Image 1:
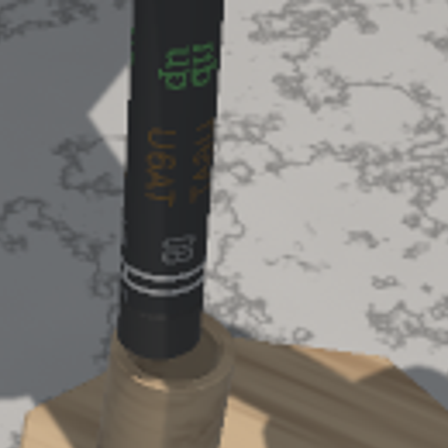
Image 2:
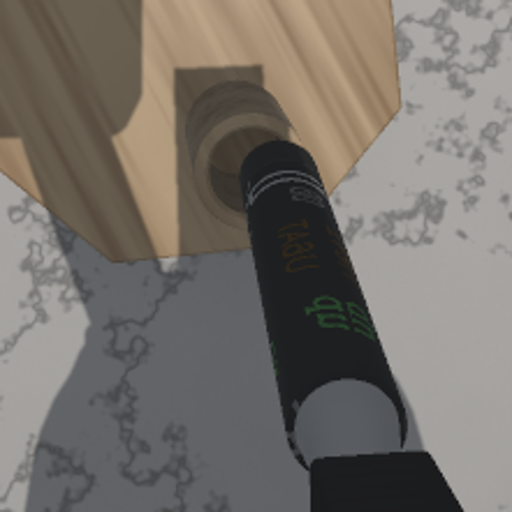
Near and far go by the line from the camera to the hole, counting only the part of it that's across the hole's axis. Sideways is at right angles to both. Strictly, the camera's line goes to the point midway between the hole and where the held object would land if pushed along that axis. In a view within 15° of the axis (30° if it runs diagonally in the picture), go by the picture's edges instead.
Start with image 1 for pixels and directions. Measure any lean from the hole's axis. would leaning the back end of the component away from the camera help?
no
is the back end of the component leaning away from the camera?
yes
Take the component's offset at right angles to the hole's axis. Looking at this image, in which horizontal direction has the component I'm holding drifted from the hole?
To the left.
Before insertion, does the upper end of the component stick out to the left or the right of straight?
left
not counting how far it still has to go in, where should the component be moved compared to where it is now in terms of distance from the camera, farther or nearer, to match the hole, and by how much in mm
farther, 3 mm
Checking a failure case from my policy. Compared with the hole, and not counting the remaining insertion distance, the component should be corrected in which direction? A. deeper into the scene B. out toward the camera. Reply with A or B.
A
